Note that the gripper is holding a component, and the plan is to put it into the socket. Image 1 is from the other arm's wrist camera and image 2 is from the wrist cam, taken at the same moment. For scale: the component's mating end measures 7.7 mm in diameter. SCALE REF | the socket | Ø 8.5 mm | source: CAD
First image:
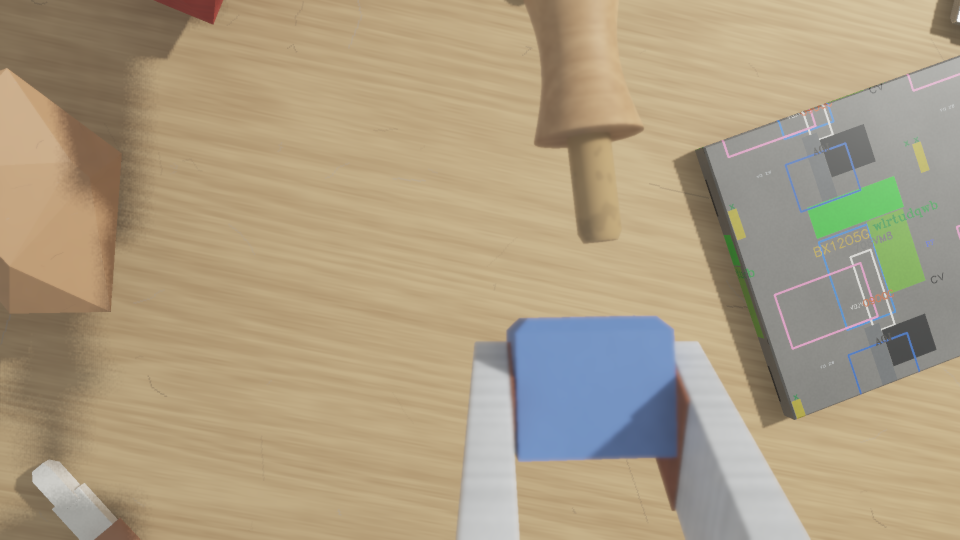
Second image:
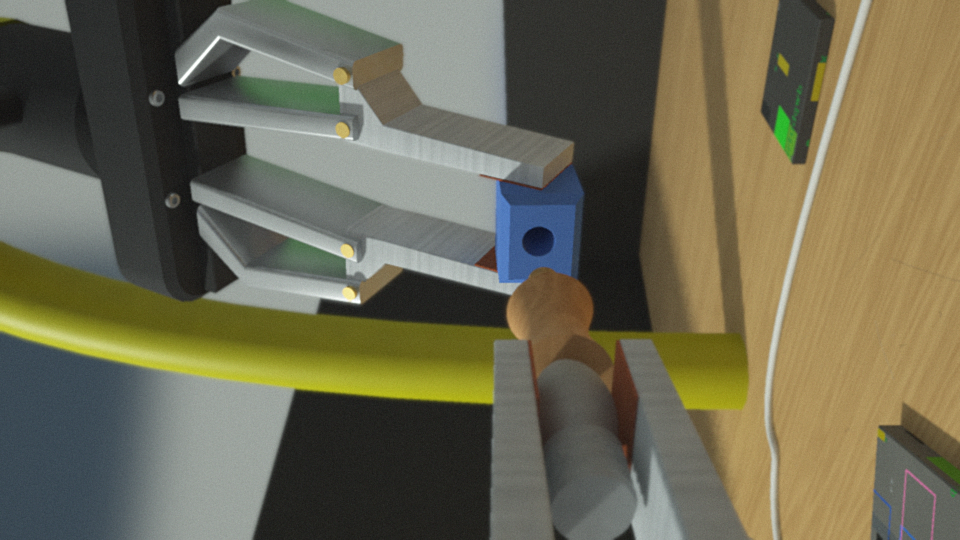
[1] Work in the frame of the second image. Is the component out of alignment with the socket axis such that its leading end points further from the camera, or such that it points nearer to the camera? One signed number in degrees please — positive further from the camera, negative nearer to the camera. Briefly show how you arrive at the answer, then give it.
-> If it were straight, the component would be seen about 30° from end-on
It's seen about 24° from end-on
Its rear end leans 30 - 24 = 6° nearer to the camera, so its leading end points further from the camera
Answer: 6
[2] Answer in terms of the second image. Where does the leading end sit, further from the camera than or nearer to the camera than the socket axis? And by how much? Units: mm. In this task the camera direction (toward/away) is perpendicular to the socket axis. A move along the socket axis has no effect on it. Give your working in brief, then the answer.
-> The second image: leading end at (542, 278), socket at (538, 241)
The first image: leading end at (600, 241), socket at (581, 317)
Let g be the gap along the axis, d the offset away from the second image's camera, and s the offset to the right in the second image
s ≈ -1.1 mm
In the second image it looks 9.1 mm out along the axis: 0.45 g + 0.89 d + 0.01 s = 9.1
In the first image it looks 13.2 mm out along the axis: 1.0 g + 0.01 s = 13.2
Solving: g = 13.2 mm, d = 3.6 mm
Answer: Further, 3.6 mm
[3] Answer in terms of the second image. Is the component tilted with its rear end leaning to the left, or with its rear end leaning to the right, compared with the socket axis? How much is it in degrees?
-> 0 deg
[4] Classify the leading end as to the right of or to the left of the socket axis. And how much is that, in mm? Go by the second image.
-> Left, 1.1 mm
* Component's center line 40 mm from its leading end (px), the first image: (574, 16)
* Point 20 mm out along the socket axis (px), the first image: (578, 203)
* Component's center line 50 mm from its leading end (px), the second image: (565, 385)
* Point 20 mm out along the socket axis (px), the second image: (547, 278)
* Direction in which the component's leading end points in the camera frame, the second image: [-0.02, -0.39, 0.92]
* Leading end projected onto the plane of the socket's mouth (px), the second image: (537, 254)
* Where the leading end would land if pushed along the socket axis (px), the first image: (602, 316)
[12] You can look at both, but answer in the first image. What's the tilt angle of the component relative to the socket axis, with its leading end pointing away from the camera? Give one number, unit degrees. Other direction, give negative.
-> 2
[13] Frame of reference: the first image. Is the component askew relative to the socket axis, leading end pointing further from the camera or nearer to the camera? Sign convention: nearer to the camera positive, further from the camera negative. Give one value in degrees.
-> -2
